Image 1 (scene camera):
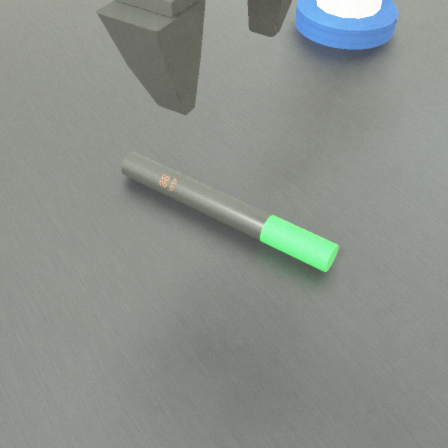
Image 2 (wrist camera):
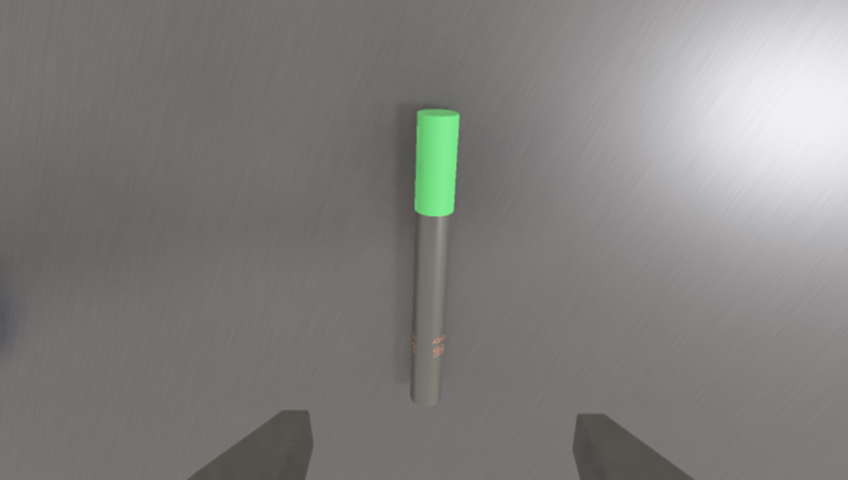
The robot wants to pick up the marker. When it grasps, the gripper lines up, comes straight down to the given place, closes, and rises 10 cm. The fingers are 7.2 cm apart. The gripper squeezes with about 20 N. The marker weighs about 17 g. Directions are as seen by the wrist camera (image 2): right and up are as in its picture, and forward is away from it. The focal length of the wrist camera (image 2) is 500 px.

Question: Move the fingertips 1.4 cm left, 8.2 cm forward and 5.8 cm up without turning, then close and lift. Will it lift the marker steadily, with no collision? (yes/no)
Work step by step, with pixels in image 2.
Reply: Open fingertips: (321, 227) and (486, 227)
Their height above the table: 0.5 cm
Way in: clear.
The fingers overlap it by 1.1 cm from their tips.
Width at the pads: 1.6 cm
Once gripped, the pads press on it head-on.
Weight: about 17 g
Center of mass: (431, 271), 2.0 cm horizontally from the middle of where it's gripped
The pads can hold that.
Answer: yes
